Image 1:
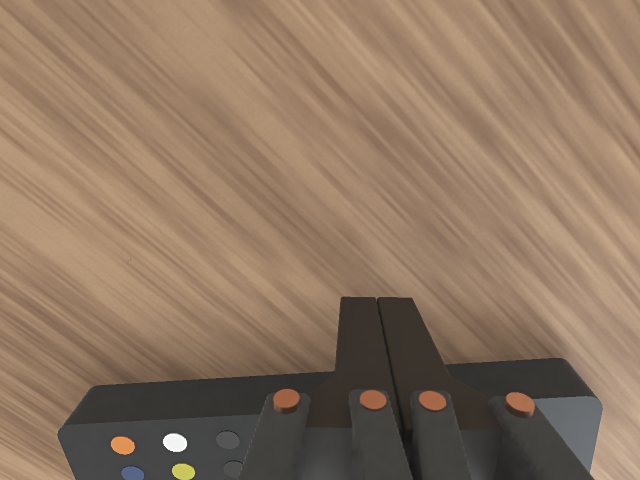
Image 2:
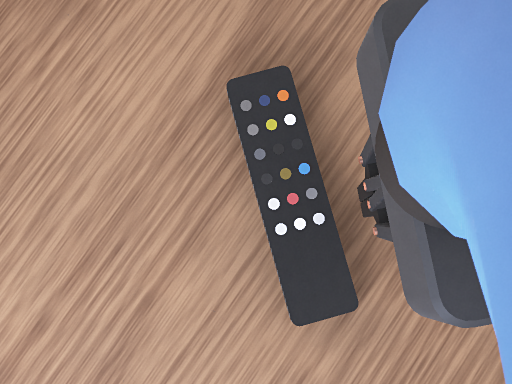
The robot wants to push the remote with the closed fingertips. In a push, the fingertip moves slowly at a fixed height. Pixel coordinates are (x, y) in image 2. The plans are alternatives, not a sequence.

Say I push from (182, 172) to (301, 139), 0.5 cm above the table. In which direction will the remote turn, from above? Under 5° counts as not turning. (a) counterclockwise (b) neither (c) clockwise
c

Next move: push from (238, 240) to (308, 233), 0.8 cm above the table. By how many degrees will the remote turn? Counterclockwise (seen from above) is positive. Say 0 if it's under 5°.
22

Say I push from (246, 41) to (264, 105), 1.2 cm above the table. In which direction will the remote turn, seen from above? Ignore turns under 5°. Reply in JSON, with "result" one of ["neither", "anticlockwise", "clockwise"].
{"result": "neither"}

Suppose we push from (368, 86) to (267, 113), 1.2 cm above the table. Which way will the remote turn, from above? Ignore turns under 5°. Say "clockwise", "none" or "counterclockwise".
counterclockwise

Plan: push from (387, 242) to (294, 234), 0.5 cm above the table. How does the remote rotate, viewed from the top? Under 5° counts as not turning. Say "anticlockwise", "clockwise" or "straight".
clockwise

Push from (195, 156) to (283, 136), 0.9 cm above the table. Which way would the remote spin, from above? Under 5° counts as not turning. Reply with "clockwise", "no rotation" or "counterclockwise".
clockwise

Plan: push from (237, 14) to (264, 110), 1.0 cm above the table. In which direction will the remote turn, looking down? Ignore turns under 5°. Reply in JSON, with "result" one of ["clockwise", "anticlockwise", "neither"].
{"result": "neither"}

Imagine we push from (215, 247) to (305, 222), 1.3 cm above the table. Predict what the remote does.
It slides, and turns counterclockwise by about 20° (seen from above).

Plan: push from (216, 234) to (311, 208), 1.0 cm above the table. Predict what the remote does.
It slides, and turns counterclockwise by about 20° (seen from above).
